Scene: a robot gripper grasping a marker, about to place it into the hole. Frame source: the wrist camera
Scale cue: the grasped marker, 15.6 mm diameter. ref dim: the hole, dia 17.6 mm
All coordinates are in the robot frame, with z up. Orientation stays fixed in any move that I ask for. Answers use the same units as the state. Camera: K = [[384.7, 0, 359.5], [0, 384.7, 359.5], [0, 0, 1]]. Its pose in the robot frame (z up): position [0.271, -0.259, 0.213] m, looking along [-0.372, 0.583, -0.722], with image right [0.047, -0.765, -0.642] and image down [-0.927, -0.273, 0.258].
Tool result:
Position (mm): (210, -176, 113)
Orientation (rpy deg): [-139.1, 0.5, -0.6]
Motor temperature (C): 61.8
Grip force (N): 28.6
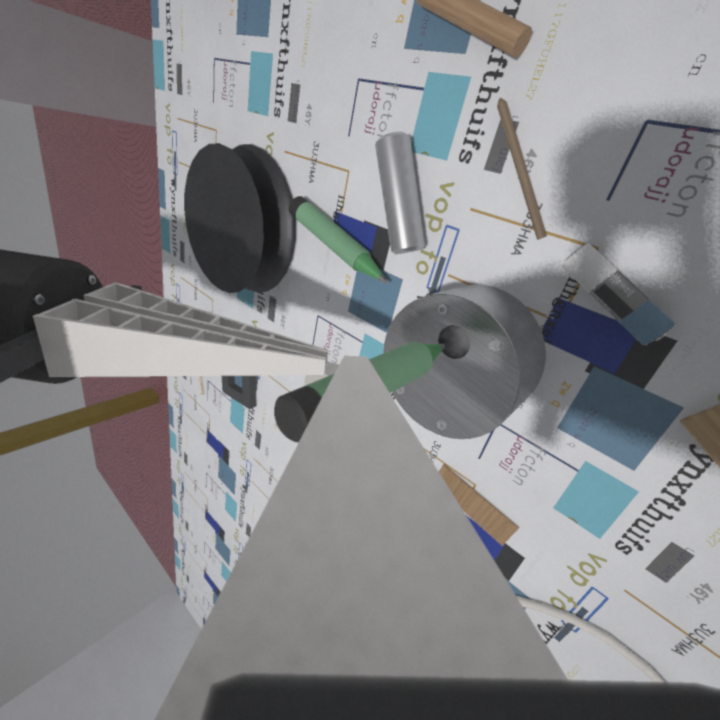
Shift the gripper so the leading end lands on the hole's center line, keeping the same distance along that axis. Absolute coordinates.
(210, -177, 113)
